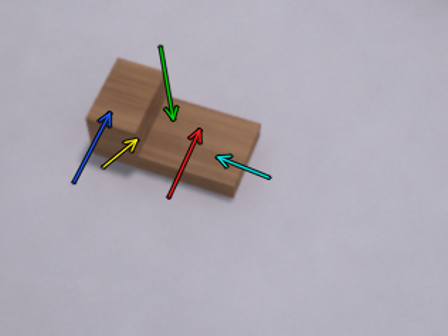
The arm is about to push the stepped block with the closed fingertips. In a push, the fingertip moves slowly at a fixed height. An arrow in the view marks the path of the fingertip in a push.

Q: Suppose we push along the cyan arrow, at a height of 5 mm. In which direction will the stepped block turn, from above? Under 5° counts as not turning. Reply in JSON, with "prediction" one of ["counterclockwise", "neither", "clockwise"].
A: {"prediction": "neither"}
